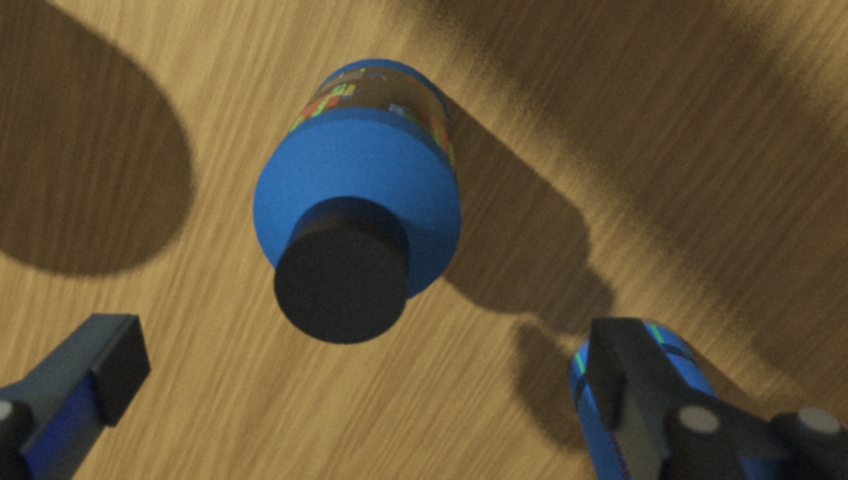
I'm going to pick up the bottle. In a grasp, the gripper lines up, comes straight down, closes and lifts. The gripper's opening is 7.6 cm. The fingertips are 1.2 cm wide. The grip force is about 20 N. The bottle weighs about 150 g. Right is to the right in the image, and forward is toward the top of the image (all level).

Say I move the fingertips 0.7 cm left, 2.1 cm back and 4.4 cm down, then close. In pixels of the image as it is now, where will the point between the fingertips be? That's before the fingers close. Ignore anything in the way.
[355, 310]

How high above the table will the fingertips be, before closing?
9.3 cm

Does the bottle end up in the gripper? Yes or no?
No
